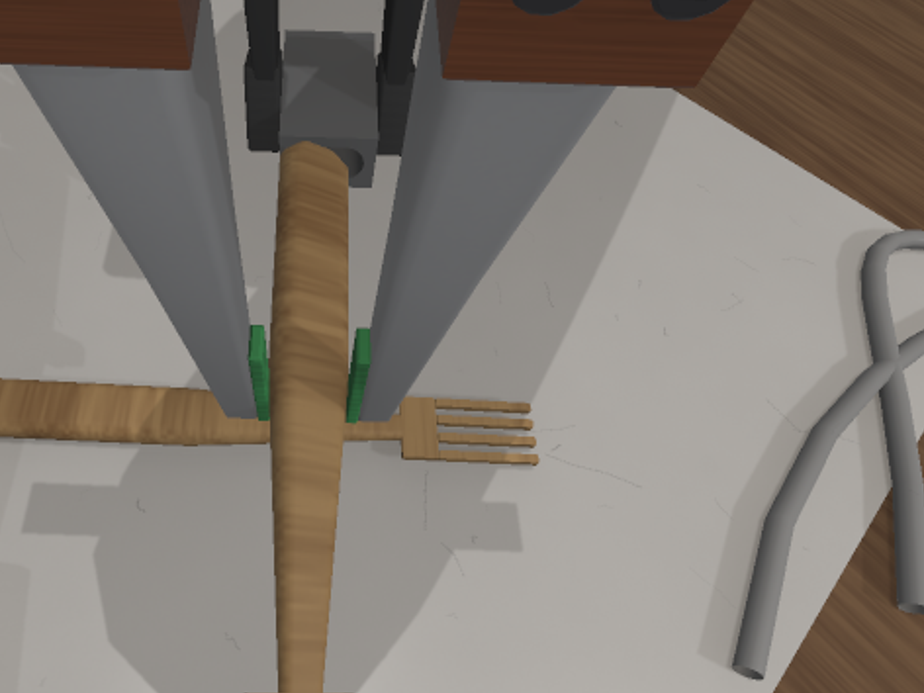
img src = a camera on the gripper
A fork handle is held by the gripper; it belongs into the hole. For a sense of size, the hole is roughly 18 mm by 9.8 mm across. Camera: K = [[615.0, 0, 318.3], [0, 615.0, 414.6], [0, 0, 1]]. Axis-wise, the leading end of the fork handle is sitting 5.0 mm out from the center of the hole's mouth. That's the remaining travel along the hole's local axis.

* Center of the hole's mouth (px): [327, 163]
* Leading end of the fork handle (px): [314, 153]
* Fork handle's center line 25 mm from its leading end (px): [312, 240]
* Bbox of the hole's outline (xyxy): [291, 146, 363, 178]
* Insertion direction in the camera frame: [0.01, -0.91, 0.42]
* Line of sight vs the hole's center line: 42.9 degrees
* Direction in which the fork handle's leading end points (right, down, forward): [0.02, -0.92, 0.39]
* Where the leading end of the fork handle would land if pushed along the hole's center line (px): [315, 137]
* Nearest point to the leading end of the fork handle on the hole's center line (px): [327, 178]
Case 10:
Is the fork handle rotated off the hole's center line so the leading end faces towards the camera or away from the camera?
Towards
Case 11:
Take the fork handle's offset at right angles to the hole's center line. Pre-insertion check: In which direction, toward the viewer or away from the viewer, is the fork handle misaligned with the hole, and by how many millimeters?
Toward the viewer, 7.6 mm
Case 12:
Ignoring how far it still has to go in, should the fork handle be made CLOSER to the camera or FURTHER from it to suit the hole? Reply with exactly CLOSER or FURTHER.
FURTHER
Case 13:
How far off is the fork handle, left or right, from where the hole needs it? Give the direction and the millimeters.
3.1 mm left
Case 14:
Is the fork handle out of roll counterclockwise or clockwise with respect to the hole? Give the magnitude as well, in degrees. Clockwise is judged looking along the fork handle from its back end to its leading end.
23.1 degrees clockwise
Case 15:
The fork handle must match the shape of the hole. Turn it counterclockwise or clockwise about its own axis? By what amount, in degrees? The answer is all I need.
23.1 degrees counterclockwise
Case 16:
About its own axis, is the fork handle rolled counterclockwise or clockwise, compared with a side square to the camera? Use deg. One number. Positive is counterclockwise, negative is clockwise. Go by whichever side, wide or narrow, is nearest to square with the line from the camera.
-23.0
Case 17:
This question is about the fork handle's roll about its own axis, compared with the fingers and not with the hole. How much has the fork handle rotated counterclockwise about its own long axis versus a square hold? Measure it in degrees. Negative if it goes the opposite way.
-23.1
